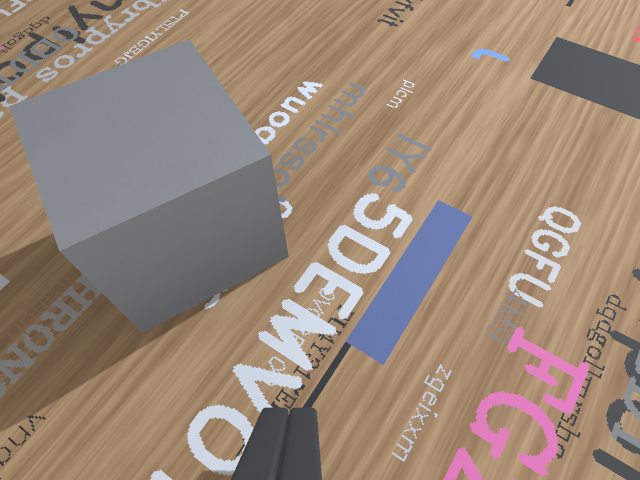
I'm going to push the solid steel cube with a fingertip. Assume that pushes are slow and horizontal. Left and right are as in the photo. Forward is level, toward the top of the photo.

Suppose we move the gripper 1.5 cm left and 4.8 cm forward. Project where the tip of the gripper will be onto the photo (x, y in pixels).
(242, 240)

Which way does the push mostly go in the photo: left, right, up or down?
up

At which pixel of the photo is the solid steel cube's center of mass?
(165, 190)

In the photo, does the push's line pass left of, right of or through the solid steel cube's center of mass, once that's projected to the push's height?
Right of it

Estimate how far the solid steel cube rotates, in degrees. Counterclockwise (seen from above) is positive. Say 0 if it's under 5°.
14
